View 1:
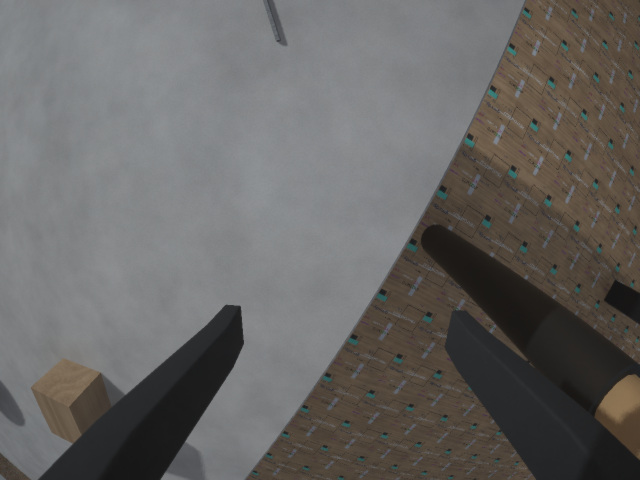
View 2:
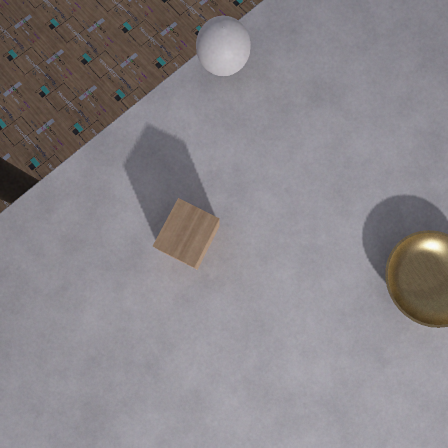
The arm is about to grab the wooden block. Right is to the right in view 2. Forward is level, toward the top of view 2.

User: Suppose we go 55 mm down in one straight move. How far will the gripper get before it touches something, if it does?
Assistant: All the way
